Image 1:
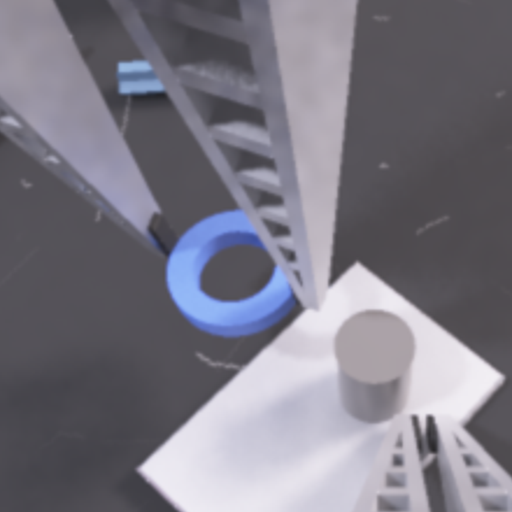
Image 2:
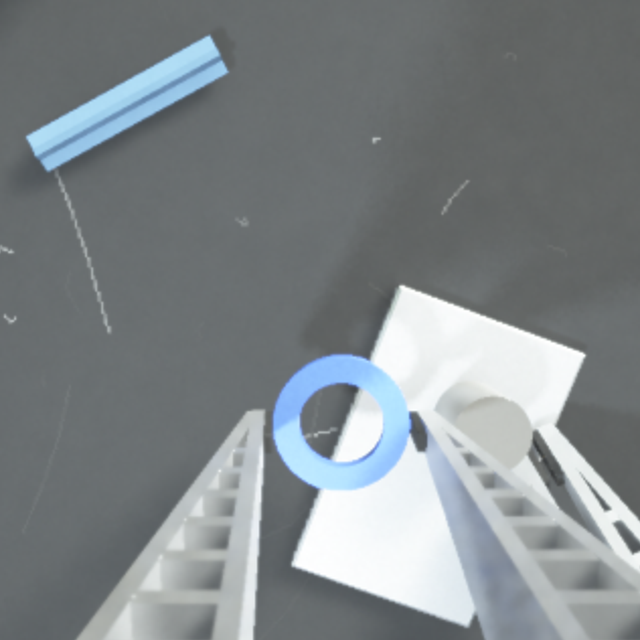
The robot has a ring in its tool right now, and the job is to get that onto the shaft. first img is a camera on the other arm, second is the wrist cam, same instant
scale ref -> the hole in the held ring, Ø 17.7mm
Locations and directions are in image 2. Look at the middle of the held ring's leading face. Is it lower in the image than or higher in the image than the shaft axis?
higher
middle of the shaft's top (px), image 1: (374, 345)
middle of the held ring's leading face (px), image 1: (239, 278)
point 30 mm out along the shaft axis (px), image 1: (375, 268)
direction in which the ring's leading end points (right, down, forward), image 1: [0.06, 0.40, 0.92]
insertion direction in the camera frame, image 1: [0.00, 0.37, 0.93]
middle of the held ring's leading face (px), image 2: (341, 421)
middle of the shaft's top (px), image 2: (492, 435)
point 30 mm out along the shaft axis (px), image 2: (533, 470)
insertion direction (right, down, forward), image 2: [-0.01, -0.16, 0.99]
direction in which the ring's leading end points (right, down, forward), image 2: [0.06, -0.16, 0.99]
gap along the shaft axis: 1.1 mm
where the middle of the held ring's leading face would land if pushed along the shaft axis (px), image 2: (340, 420)
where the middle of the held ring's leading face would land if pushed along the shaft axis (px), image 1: (240, 281)

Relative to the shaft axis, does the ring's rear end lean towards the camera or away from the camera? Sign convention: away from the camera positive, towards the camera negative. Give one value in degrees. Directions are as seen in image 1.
2
